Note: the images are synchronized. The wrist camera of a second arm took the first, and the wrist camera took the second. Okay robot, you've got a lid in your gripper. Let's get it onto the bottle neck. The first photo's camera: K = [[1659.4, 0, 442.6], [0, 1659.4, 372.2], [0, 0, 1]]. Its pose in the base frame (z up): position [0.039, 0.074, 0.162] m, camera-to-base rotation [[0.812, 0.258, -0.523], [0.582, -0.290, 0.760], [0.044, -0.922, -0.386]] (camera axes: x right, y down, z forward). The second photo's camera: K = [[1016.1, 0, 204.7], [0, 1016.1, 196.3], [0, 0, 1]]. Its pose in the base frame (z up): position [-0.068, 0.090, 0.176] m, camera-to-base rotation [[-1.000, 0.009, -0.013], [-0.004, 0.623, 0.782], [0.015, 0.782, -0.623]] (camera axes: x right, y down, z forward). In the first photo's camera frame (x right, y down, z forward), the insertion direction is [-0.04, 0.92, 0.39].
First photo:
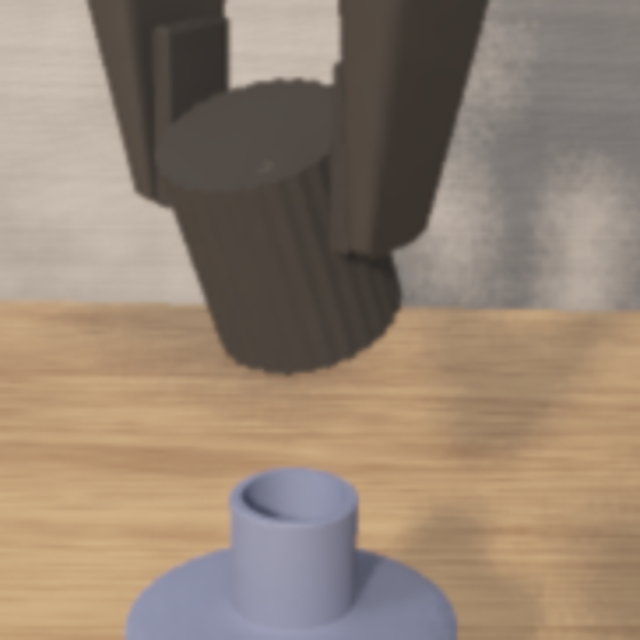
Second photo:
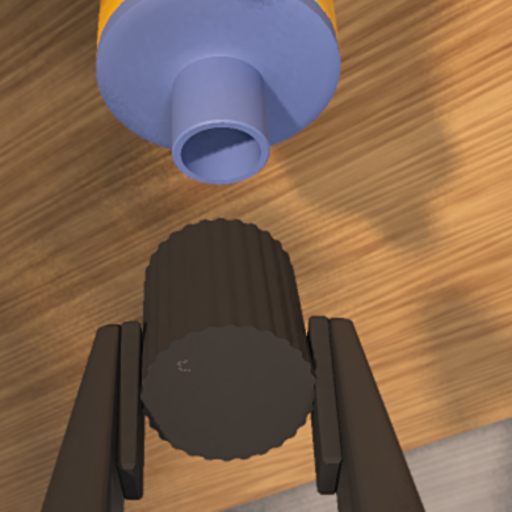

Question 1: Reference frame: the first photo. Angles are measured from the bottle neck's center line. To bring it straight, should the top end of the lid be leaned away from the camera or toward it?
Lean it 16.5 degrees away from the camera.
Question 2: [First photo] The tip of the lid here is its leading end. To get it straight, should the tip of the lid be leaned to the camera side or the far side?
Lean it 16.5° to the camera side.
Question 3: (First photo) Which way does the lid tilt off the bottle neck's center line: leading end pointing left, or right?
right
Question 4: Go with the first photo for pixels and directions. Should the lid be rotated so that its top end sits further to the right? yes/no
yes
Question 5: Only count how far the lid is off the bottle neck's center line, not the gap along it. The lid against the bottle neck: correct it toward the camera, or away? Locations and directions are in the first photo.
toward the camera
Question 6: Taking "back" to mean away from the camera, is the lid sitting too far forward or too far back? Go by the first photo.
too far back
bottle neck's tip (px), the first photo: [294, 495]
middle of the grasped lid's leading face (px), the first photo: [310, 313]
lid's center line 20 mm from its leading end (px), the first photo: [264, 164]
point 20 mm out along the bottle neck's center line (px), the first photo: [296, 334]
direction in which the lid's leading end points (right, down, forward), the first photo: [0.19, 0.75, 0.63]
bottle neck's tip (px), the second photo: [220, 154]
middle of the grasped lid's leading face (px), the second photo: [219, 282]
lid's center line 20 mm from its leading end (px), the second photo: [226, 374]
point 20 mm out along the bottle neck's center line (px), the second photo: [224, 262]
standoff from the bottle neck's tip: 22.3 mm
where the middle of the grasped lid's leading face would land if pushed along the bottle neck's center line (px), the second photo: [215, 161]
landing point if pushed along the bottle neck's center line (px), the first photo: [308, 492]
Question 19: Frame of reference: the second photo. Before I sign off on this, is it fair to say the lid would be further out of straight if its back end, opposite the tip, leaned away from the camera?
No
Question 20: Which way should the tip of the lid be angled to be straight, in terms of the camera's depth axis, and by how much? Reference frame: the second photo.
Toward the camera, 21.8°
